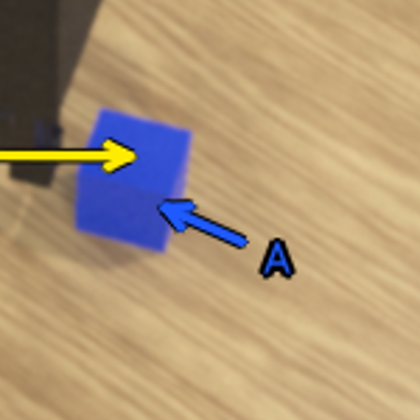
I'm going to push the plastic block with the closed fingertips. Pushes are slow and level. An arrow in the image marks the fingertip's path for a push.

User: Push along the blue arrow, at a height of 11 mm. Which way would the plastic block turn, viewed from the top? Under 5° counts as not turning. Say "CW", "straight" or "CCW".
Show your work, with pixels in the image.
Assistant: The push goes from (242, 242) to (165, 207).
In the image, it goes mostly left.
The center of mass is at (132, 181). Projected to the push's height, it's at (131, 193).
The push's line passes through the center of mass.
Pushing left, through the center of mass, slides it with almost no turn.
Answer: straight
